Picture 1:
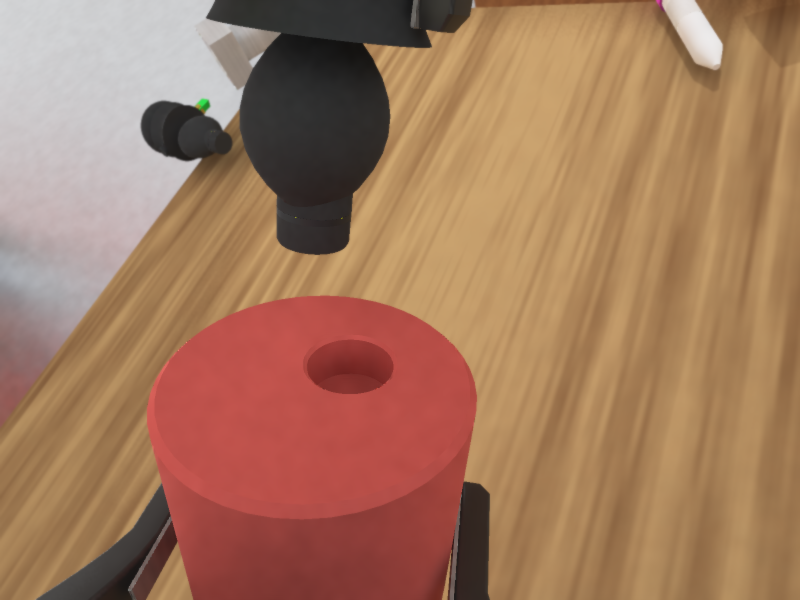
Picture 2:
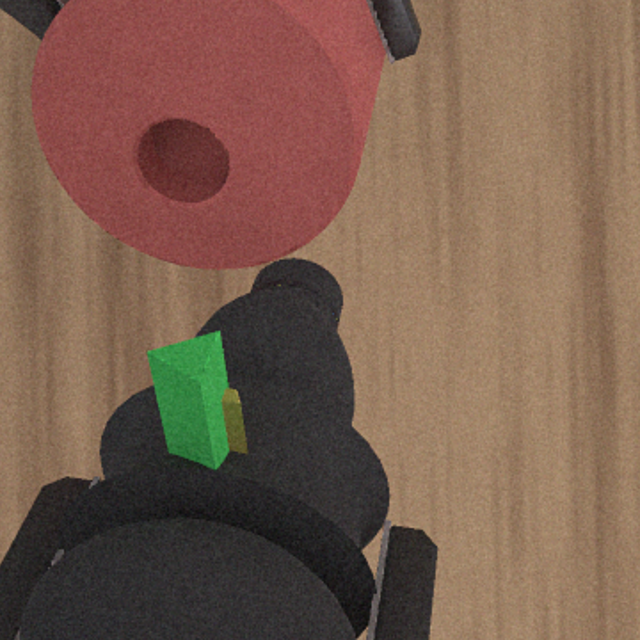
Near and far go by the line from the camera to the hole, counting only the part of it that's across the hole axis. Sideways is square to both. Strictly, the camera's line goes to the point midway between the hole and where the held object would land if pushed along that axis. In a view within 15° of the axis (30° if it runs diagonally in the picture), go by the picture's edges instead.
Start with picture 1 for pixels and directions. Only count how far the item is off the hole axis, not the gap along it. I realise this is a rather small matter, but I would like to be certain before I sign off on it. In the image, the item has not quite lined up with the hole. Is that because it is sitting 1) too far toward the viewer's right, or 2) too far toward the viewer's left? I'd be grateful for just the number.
2

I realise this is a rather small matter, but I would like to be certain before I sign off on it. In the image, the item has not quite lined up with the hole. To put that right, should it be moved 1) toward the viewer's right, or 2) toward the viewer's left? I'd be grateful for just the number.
1

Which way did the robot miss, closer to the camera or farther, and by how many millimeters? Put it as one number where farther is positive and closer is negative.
+19.6 mm

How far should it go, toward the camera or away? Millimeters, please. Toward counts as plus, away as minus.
+19.6 mm

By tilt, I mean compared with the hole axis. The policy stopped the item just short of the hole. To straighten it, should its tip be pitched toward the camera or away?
Its tip should be pitched away from the camera.

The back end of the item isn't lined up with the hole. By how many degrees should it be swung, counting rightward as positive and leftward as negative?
-4.0°

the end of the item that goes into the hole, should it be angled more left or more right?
right

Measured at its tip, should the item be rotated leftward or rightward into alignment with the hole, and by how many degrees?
Rightward, 4.0°
